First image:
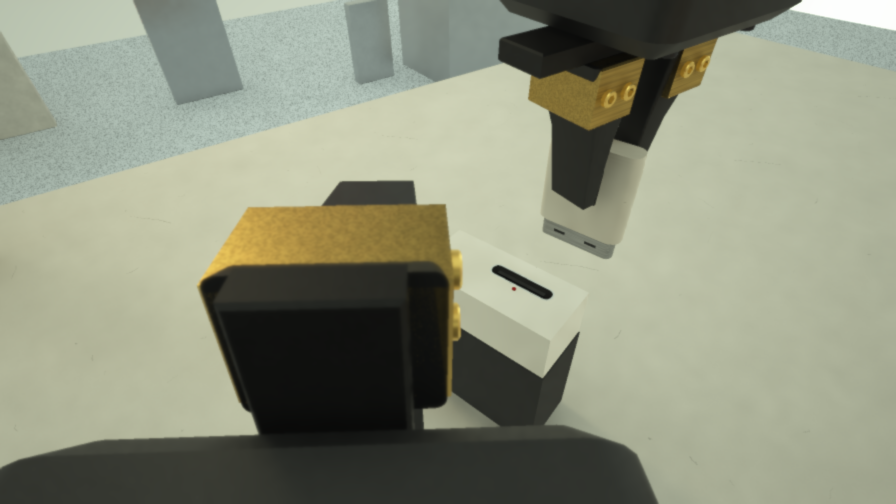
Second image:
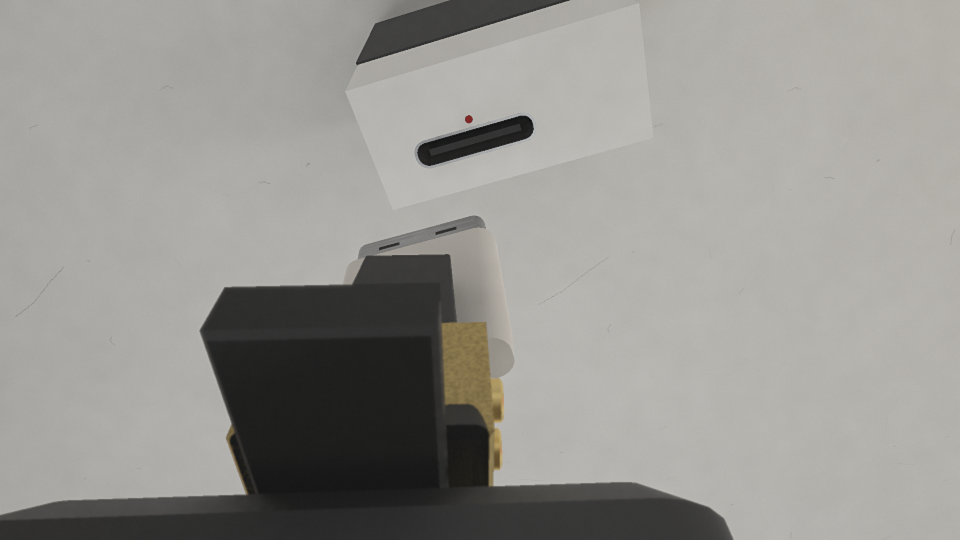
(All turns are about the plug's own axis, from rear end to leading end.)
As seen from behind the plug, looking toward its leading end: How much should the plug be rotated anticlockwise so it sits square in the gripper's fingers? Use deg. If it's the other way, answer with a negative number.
-15
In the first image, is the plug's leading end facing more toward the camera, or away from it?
away
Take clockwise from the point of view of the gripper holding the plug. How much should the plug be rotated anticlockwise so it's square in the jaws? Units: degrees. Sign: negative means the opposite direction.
-15
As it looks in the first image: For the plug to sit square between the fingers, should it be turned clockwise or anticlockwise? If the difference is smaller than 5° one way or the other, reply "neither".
clockwise
